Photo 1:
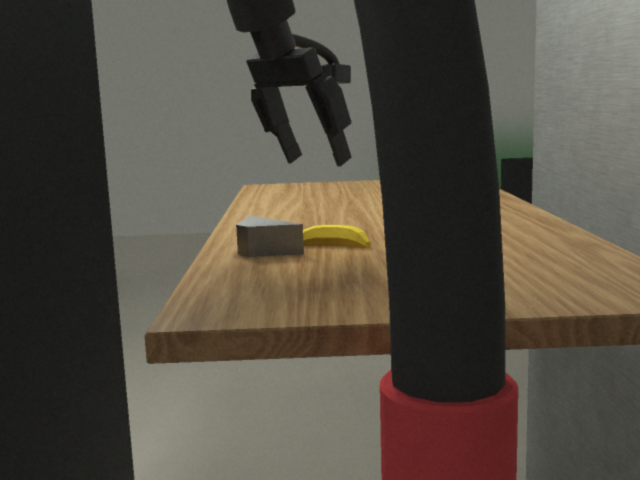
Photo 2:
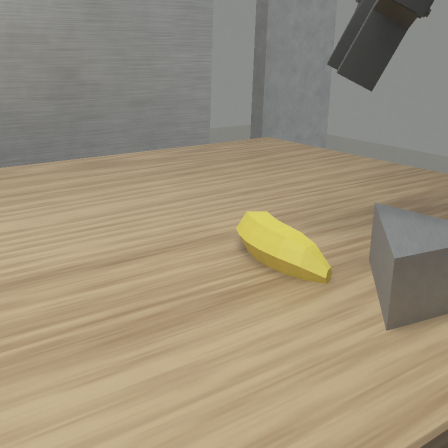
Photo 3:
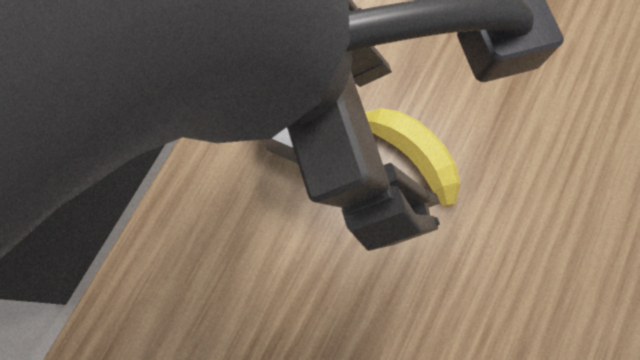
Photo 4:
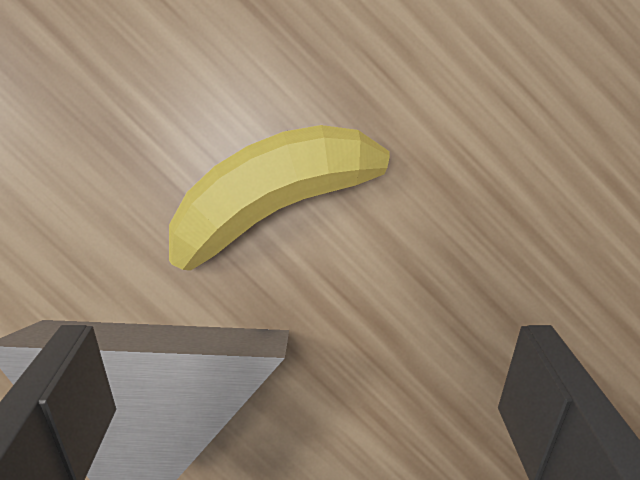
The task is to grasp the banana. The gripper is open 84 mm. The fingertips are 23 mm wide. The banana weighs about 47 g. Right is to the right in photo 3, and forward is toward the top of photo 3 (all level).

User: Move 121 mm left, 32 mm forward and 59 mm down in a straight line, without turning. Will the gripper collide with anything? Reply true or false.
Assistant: false
